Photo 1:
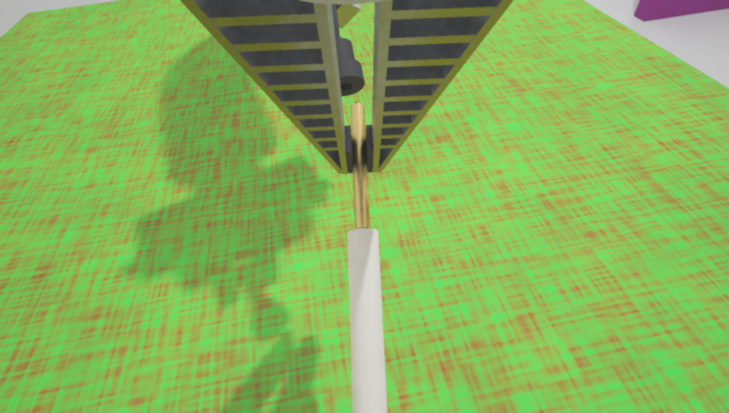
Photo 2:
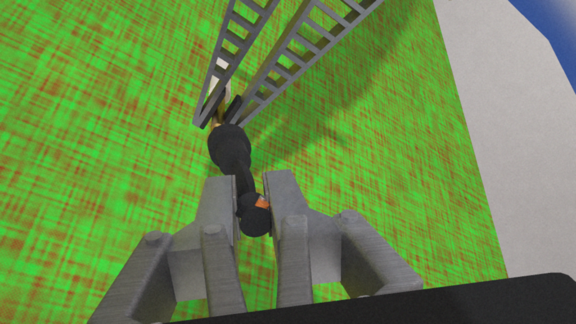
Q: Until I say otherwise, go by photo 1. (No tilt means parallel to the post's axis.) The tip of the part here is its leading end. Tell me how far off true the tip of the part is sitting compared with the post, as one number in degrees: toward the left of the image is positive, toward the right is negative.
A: -8°
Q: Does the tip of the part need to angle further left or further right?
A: Further left
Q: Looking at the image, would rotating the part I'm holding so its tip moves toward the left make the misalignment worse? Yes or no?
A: No
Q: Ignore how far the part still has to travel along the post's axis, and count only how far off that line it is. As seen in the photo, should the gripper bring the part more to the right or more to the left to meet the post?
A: It should bring it more to the right.
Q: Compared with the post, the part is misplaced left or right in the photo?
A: Left
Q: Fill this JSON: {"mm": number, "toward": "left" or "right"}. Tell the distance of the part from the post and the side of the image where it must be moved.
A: {"mm": 5, "toward": "right"}
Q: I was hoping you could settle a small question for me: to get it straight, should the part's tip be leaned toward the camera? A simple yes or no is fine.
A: Yes
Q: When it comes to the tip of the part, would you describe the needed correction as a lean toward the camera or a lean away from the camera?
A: Toward
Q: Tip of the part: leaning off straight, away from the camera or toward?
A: Away
